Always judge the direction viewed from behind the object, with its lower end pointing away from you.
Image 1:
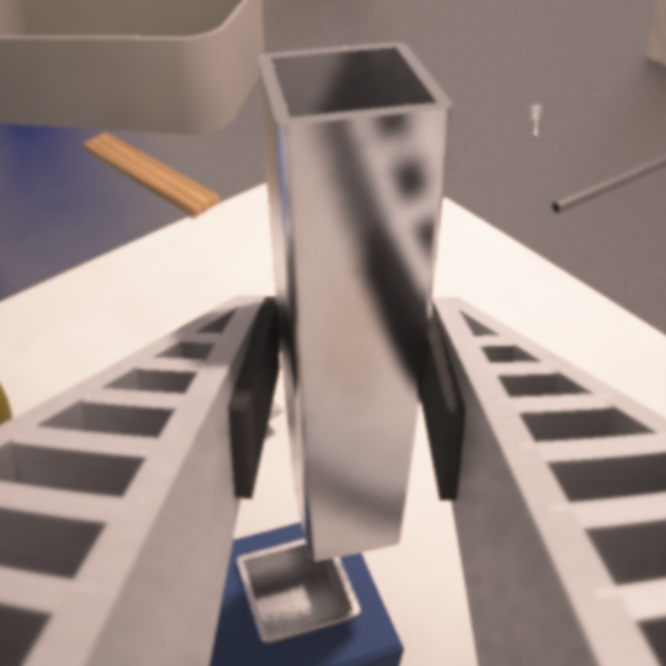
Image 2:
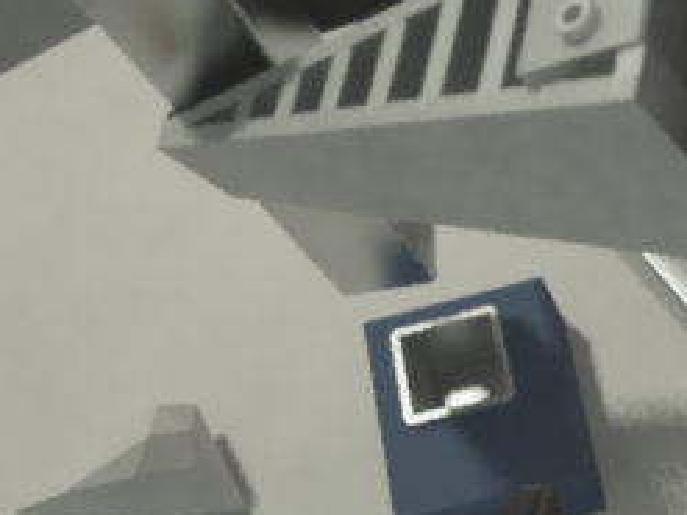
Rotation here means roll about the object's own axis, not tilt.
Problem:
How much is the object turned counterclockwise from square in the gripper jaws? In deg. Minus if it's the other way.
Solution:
13

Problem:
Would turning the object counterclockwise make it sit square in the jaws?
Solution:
No

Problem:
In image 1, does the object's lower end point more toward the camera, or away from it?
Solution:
Away
